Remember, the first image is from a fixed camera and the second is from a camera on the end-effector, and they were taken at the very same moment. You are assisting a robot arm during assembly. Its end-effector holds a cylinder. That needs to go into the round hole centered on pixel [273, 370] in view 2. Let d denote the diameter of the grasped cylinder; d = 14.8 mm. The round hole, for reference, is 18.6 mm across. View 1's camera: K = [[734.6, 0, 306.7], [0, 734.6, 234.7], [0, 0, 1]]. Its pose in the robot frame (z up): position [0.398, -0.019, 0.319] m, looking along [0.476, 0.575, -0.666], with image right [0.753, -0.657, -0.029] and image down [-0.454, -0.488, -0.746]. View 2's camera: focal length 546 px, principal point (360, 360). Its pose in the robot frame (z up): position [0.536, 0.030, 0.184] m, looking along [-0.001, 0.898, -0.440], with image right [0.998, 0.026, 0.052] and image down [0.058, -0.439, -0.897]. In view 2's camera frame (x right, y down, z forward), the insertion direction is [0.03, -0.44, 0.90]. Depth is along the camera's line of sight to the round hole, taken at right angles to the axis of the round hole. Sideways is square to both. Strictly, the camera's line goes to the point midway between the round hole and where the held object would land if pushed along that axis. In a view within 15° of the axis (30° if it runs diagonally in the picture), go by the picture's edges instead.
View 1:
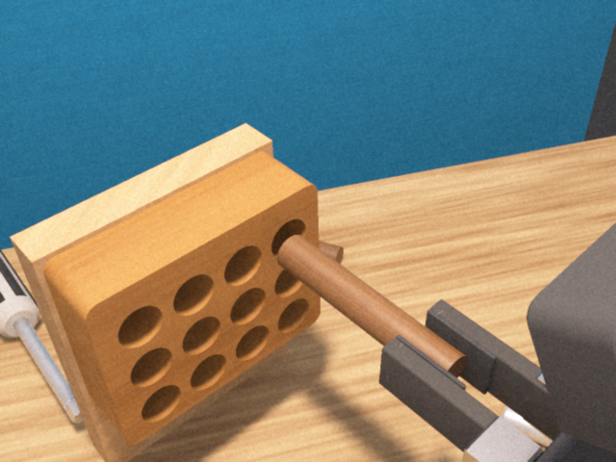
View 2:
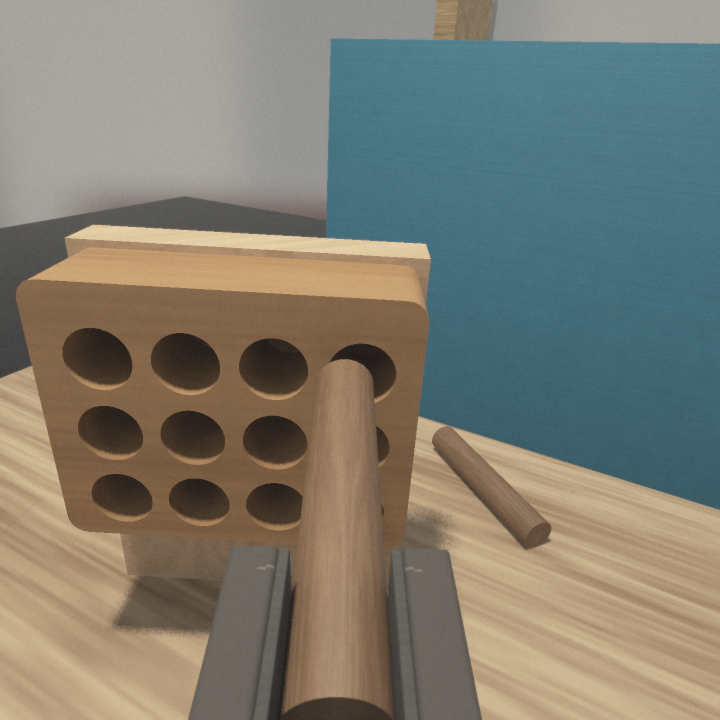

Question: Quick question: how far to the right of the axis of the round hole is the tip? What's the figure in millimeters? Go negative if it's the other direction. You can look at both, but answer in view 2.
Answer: 19.0
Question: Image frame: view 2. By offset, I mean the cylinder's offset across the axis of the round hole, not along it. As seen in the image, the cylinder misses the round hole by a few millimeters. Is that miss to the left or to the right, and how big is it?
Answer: To the right, 19.0 mm
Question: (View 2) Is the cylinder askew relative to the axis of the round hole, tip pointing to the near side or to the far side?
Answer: near side
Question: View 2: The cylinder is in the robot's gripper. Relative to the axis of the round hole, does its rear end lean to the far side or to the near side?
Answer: far side
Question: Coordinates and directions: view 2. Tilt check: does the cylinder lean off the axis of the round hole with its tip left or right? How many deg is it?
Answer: 3 degrees left
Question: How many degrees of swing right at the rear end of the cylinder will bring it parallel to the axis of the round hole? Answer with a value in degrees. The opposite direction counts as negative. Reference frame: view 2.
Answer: -3
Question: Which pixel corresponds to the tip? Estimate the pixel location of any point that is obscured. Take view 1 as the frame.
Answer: (290, 250)
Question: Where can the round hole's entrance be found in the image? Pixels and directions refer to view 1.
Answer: (243, 265)
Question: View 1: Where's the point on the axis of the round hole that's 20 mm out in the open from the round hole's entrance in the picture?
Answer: (275, 292)
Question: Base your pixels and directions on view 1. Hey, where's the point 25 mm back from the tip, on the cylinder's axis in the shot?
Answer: (334, 283)
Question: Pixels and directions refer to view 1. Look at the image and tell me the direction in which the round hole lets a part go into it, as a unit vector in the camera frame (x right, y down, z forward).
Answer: [-0.66, -0.49, 0.57]
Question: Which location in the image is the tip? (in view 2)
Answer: (344, 384)
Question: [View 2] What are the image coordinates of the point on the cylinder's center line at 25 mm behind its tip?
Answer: (343, 443)
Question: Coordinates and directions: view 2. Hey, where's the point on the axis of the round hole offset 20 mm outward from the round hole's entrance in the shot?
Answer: (259, 408)
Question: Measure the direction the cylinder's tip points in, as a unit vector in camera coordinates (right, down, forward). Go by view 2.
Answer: [-0.01, -0.48, 0.88]
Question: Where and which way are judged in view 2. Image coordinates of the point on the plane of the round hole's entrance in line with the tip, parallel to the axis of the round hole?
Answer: (345, 373)
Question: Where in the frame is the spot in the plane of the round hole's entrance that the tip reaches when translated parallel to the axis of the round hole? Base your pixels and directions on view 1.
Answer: (280, 243)
